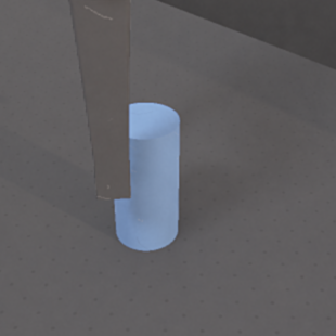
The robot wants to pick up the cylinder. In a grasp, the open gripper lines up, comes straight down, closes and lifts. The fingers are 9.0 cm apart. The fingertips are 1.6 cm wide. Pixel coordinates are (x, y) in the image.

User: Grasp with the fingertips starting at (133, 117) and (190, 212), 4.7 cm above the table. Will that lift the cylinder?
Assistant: Yes
